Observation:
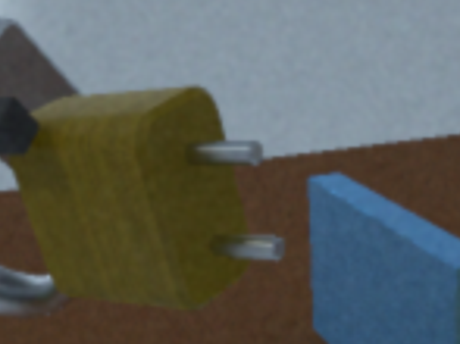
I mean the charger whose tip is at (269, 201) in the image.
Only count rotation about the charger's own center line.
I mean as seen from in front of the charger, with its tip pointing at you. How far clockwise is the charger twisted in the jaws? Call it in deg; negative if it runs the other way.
31
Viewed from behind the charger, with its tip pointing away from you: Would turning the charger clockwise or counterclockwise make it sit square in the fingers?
clockwise
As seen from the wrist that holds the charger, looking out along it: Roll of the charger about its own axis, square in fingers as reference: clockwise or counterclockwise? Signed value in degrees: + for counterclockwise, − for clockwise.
31
